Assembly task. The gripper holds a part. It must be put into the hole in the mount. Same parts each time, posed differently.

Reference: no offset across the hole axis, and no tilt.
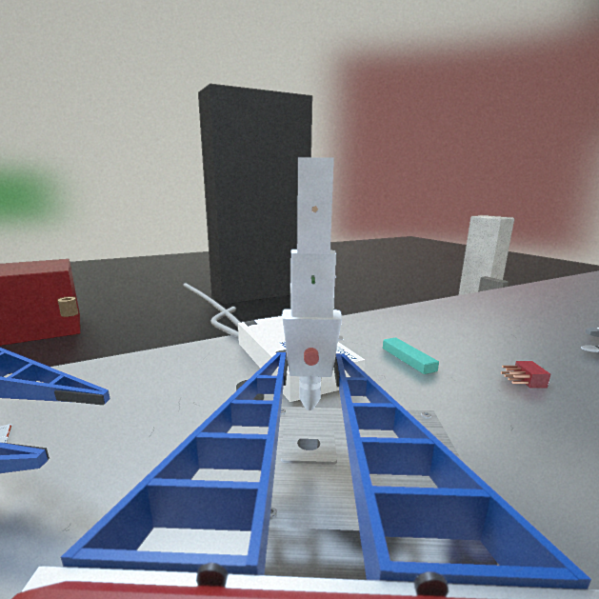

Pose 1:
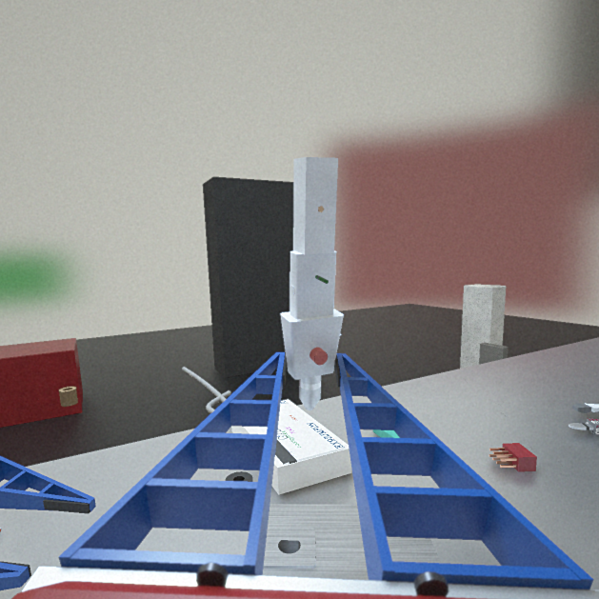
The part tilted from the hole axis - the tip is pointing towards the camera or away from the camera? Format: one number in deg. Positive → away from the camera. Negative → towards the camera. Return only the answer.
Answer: 10

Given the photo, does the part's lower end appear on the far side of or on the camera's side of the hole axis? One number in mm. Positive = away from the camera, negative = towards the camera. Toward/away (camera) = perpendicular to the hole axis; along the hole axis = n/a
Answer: 2

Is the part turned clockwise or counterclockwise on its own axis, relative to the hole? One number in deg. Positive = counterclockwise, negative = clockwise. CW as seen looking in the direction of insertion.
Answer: 24

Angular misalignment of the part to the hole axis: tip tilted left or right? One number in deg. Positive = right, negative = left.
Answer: -2
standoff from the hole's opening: 65 mm

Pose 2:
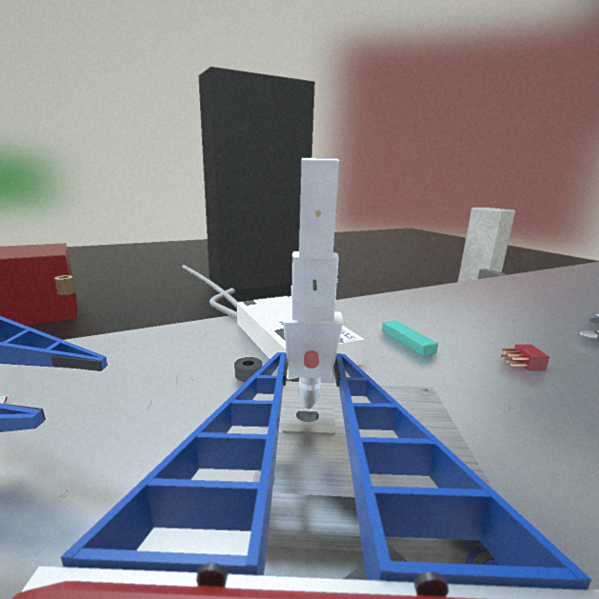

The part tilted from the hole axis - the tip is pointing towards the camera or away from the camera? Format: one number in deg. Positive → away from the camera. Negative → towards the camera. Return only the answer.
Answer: 4

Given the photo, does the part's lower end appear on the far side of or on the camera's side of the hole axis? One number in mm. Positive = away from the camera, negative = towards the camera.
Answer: -1

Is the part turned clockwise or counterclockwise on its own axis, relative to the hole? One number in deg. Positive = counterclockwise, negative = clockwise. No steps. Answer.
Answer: 0

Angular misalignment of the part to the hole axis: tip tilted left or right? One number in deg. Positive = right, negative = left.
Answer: 0
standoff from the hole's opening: 6 mm

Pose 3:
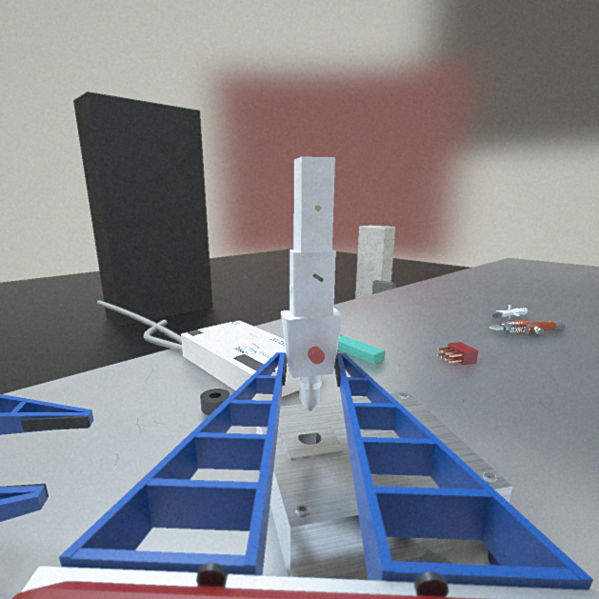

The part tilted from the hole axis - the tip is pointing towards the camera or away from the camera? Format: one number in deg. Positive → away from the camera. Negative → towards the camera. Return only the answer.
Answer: 0

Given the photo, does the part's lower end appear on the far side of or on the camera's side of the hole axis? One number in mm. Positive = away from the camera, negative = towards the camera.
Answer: 1

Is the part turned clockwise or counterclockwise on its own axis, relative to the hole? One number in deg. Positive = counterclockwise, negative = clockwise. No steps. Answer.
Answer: 0

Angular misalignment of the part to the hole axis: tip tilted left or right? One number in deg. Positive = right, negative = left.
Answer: 0
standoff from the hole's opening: 14 mm
